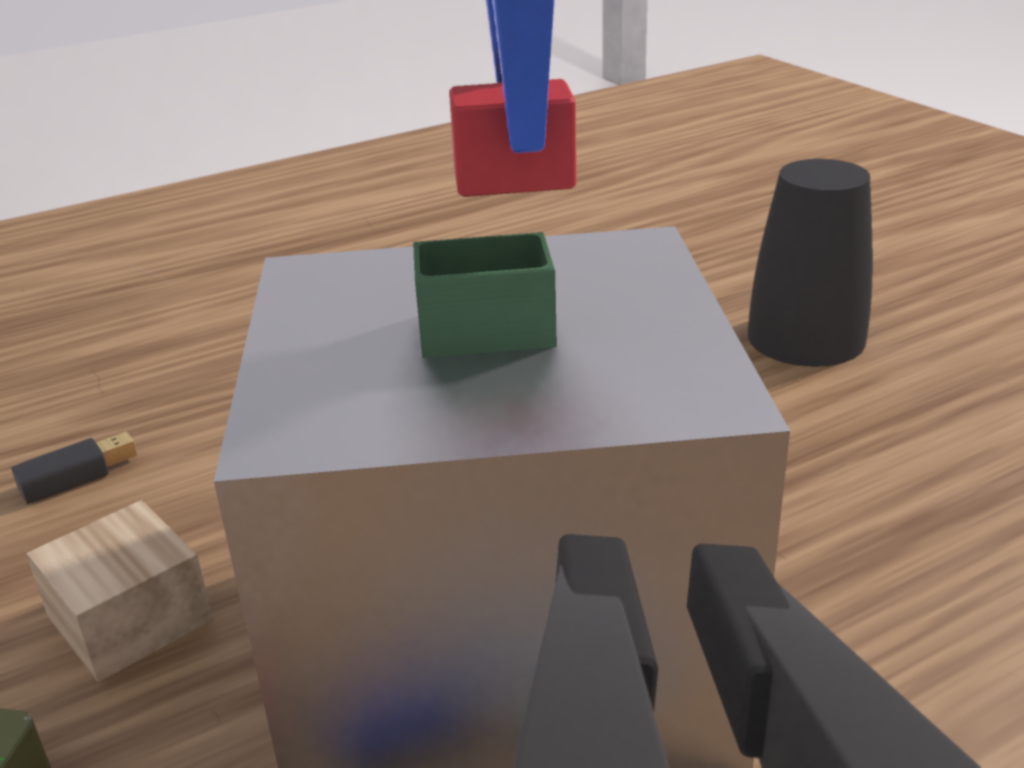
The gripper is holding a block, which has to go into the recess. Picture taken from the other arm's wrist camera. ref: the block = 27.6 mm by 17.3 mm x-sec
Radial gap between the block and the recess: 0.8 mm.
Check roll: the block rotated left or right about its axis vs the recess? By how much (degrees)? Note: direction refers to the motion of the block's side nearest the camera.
0.0 deg
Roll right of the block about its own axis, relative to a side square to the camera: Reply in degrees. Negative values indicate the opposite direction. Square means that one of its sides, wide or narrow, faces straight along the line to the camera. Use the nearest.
4.7
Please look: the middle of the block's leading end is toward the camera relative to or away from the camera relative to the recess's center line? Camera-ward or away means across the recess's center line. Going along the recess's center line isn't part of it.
away
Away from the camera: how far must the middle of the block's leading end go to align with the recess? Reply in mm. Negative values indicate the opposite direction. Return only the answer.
-11.9
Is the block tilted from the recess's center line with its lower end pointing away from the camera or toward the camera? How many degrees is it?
0.0 deg
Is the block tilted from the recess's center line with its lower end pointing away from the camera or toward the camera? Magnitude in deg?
0.0 deg
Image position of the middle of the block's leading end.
(514,180)
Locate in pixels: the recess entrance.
(481,254)
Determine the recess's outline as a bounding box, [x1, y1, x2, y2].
[418, 233, 548, 276]
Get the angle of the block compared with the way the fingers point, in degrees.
0.0 deg
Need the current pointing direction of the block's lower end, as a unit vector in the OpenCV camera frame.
[0.04, 0.85, 0.52]
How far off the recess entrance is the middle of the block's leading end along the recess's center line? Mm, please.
13.1 mm
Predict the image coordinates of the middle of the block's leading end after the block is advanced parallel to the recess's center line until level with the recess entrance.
(516,232)
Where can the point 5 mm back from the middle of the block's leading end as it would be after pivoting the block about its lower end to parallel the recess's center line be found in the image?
(513,160)
